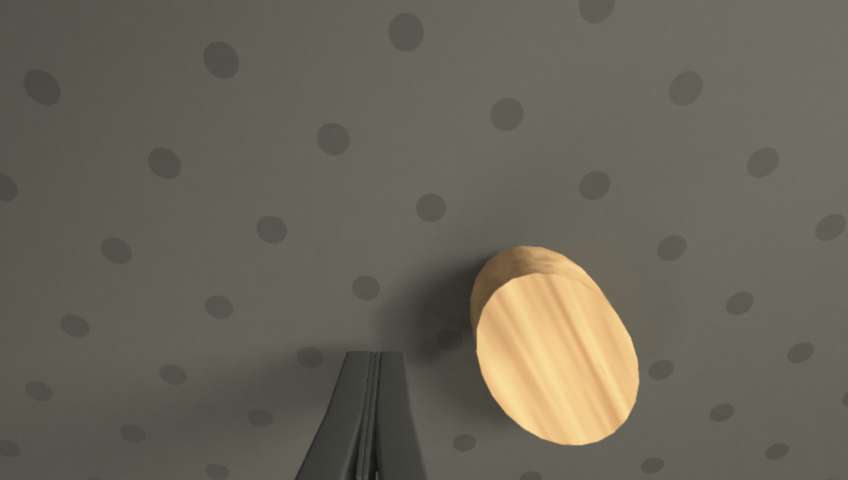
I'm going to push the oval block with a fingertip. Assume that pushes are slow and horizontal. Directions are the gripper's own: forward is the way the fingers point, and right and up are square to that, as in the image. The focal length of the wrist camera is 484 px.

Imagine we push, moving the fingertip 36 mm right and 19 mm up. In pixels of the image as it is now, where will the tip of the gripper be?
(514, 318)

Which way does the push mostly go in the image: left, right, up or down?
right

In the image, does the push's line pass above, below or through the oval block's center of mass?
Above it

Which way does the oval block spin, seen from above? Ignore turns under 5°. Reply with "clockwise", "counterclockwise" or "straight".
clockwise

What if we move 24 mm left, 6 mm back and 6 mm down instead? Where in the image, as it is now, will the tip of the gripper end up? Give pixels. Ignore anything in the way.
(285, 411)

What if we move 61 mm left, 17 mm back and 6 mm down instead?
(123, 447)

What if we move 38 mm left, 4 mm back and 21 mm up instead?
(217, 322)
